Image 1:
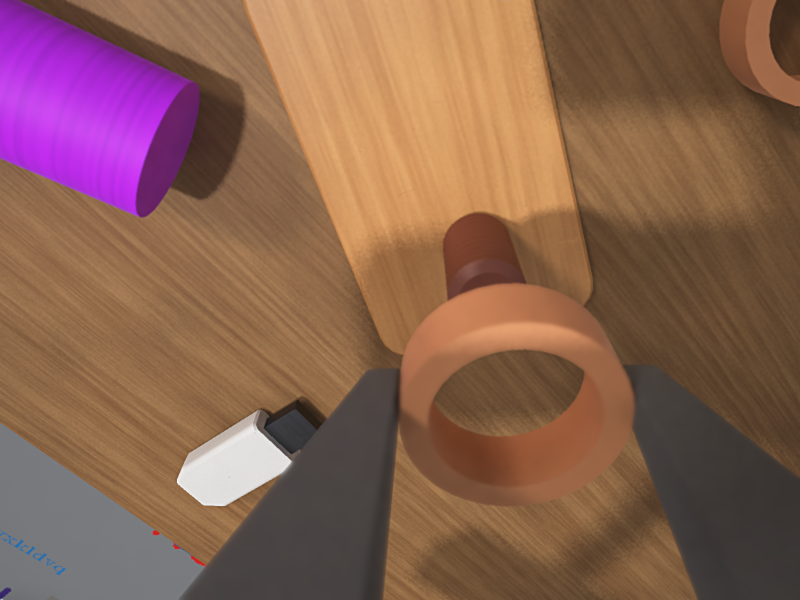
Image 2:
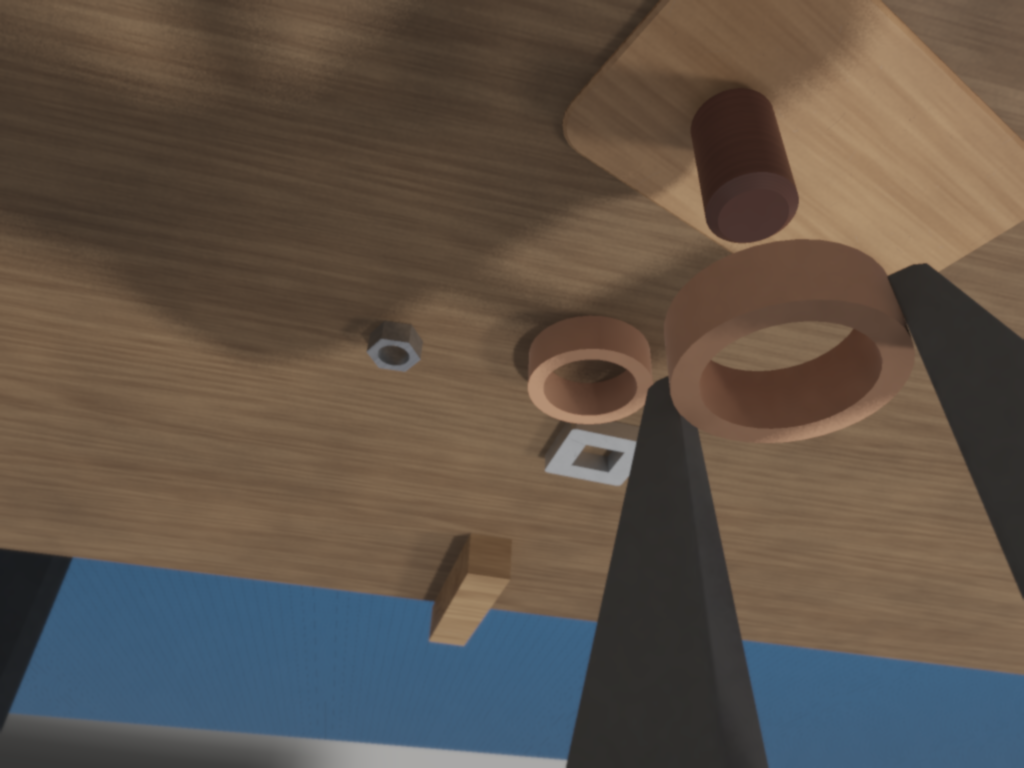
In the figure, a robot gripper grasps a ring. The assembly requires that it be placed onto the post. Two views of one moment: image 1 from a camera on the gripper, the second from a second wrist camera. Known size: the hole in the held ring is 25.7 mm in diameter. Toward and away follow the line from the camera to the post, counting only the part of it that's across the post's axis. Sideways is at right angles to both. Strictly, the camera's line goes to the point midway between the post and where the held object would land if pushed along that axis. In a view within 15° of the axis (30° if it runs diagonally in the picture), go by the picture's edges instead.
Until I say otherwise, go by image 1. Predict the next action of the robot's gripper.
It's lined up and straight, so push it straight on.
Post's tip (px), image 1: (488, 299)
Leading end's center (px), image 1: (505, 375)
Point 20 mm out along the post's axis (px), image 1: (500, 355)
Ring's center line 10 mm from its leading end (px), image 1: (513, 414)
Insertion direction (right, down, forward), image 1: [0.03, -0.48, 0.88]
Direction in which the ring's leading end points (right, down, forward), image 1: [0.03, -0.48, 0.88]
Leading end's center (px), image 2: (774, 320)
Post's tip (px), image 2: (753, 216)
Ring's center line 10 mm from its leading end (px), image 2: (785, 370)
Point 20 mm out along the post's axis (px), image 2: (772, 299)
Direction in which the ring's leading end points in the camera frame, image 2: [0.04, -0.80, 0.60]
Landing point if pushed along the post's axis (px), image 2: (750, 214)
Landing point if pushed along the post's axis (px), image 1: (489, 302)

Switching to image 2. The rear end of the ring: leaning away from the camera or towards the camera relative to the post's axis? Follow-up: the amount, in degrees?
0°
